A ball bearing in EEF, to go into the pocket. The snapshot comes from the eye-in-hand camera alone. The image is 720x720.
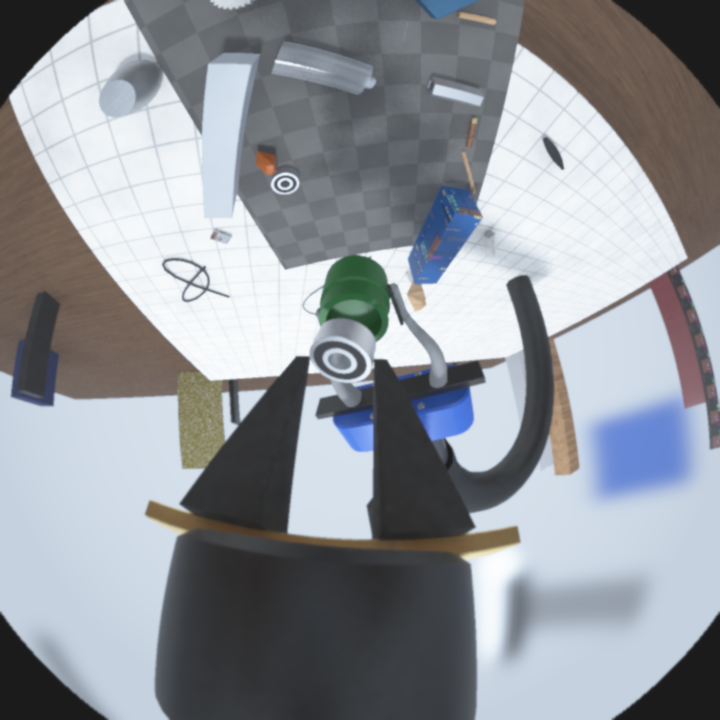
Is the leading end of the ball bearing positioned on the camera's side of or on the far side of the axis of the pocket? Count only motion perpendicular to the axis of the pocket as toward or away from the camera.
Camera's side
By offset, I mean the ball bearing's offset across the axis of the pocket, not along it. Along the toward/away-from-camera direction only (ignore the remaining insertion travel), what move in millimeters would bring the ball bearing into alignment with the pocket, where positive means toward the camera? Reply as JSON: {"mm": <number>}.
{"mm": -2.9}
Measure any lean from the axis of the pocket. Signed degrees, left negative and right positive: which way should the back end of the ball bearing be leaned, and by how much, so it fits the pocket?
+10.1°
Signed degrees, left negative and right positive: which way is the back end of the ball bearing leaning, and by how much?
-10.1°
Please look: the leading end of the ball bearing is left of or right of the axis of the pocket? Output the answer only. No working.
Left
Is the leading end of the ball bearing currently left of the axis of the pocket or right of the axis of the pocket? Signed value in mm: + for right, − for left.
-2.8
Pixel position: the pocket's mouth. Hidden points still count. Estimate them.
(353, 323)
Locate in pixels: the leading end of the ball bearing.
(346, 343)
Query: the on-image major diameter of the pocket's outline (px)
56 px
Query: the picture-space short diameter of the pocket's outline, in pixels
43 px
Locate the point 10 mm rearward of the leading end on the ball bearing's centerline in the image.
(340, 358)
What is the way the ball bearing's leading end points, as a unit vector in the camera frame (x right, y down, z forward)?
[0.20, -0.71, 0.68]
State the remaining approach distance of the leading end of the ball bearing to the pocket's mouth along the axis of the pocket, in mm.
18.0 mm
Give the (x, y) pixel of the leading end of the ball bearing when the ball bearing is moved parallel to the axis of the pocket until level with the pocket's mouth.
(348, 318)
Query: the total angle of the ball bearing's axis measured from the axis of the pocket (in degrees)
10.1 degrees
